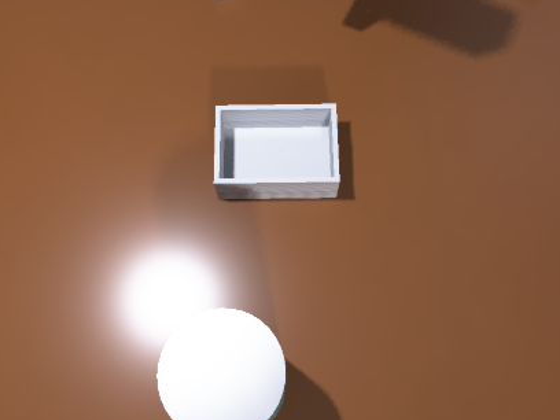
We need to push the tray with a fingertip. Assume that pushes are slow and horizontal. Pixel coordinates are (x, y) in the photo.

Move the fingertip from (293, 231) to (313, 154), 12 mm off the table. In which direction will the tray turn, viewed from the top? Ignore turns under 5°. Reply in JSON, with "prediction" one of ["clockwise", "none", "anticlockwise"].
{"prediction": "anticlockwise"}
